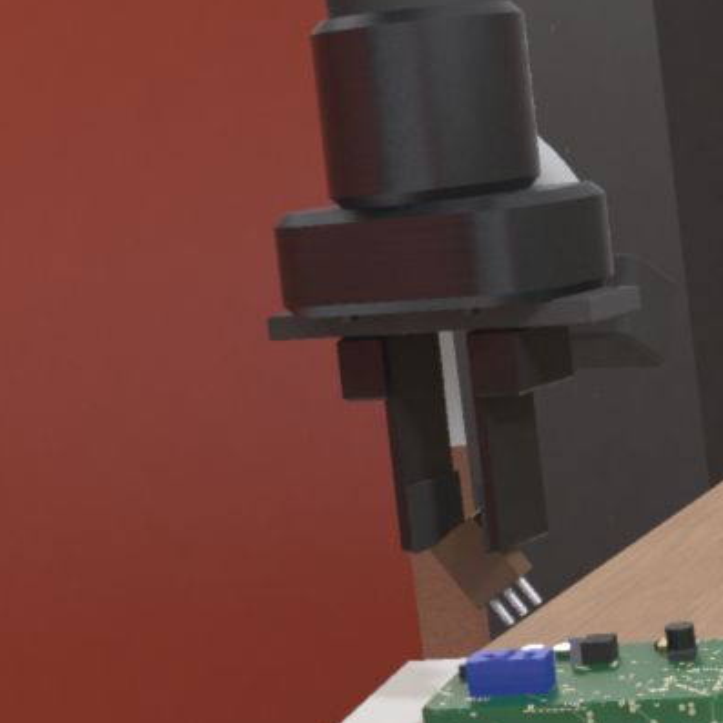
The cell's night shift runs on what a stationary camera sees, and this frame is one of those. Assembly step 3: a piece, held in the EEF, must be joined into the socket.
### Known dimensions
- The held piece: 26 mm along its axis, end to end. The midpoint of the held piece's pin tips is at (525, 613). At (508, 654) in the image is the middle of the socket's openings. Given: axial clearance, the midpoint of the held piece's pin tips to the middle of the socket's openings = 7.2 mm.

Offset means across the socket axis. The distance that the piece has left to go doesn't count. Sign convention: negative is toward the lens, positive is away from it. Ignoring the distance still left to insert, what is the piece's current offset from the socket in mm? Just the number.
8.4

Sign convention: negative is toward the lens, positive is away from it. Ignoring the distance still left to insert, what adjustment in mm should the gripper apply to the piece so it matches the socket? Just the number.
-8.4

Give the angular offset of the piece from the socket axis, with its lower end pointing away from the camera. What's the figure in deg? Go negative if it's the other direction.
-10

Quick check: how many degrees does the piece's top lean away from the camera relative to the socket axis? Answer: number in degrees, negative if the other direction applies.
10

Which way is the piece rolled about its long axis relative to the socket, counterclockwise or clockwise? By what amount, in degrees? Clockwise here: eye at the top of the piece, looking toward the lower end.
16° clockwise

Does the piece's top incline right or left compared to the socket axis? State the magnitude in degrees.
32° left
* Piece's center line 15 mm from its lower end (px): (485, 563)
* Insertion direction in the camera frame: [0.12, 0.99, 0.07]
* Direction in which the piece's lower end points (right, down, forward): [0.63, 0.77, -0.07]
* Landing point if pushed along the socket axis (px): (528, 643)
